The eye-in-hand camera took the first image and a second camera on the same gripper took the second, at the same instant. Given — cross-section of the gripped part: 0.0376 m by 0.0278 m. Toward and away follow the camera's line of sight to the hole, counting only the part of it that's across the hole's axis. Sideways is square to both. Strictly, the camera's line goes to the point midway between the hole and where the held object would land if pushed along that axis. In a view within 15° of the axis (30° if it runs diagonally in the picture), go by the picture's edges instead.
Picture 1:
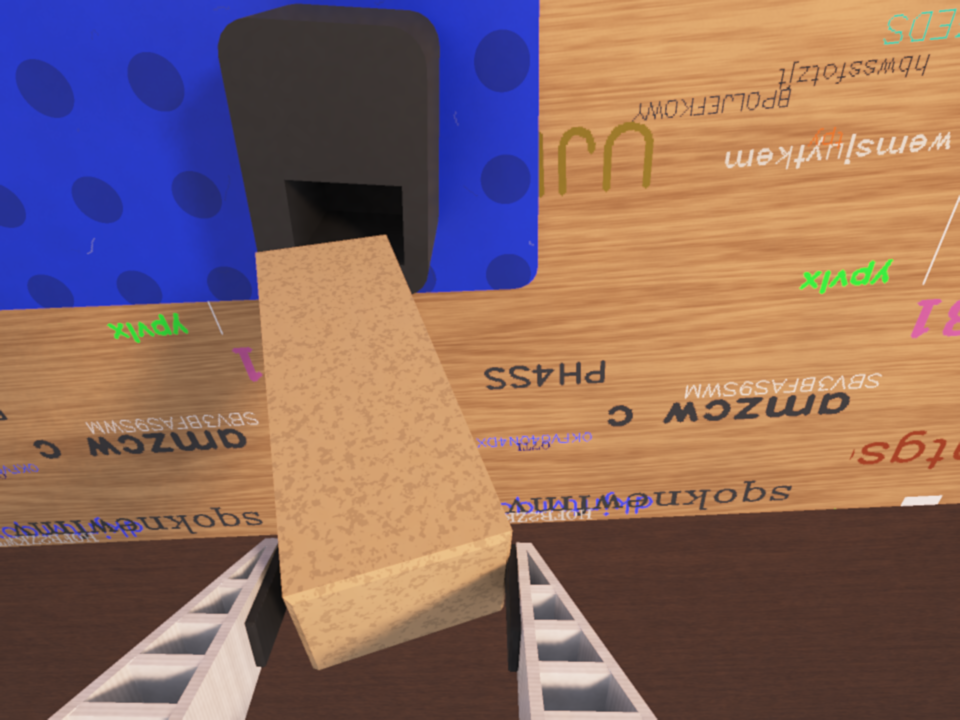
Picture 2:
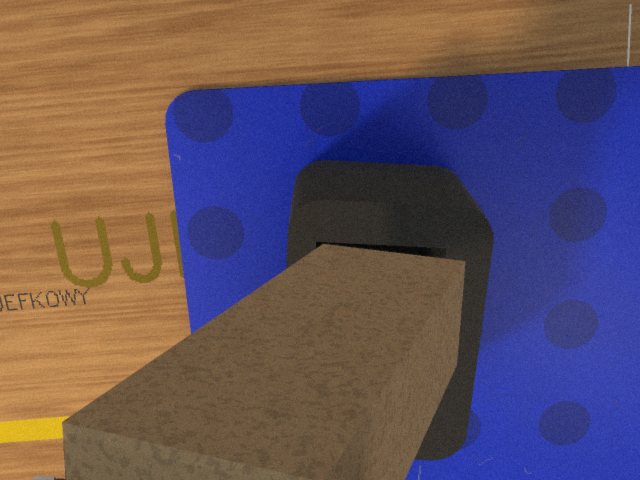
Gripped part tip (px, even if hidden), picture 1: [329, 281]
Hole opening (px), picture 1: [347, 224]
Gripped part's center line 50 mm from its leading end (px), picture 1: [355, 389]
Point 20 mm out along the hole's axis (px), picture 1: [333, 249]
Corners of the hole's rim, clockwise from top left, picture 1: [284, 179], [402, 186], [404, 265], [296, 259]
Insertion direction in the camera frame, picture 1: [0.02, -0.59, 0.81]
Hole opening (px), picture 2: [377, 289]
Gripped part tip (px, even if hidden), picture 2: [390, 302]
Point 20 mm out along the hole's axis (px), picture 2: [382, 318]
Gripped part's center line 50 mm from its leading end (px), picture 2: [327, 376]
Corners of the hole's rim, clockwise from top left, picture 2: [316, 241], [446, 248], [436, 335], [311, 329]
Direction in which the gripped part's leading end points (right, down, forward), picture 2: [0.34, -0.22, 0.91]
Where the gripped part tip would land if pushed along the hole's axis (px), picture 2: [382, 265]
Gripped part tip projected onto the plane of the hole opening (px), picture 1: [346, 245]

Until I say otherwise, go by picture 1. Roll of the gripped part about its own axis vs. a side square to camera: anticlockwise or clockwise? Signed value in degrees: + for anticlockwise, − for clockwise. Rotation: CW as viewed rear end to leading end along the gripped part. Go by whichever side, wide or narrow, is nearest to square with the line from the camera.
-3.2

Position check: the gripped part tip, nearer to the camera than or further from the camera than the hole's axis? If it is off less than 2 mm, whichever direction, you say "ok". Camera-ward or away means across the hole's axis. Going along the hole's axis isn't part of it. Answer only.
Further

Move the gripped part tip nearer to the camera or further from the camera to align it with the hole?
Nearer

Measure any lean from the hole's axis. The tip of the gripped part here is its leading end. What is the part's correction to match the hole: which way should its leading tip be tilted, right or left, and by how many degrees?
Right, 19.6 degrees

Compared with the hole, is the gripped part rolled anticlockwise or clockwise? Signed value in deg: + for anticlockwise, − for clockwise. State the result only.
2.1

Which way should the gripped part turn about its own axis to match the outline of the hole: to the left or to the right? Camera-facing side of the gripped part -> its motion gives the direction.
Right

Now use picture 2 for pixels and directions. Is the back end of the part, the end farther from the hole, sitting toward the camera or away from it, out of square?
Toward the camera

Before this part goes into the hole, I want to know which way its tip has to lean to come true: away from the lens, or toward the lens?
Toward the lens
